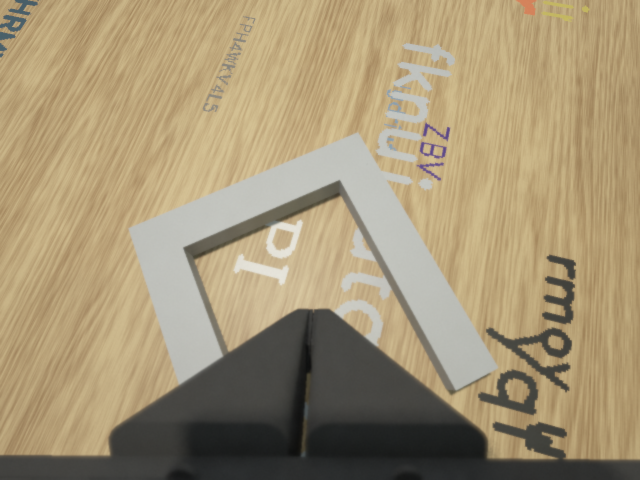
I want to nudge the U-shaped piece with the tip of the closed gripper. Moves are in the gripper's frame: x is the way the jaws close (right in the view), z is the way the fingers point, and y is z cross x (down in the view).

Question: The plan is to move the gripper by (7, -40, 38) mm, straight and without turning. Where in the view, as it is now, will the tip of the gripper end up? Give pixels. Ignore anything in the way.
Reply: (332, 199)

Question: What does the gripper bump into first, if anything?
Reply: The table
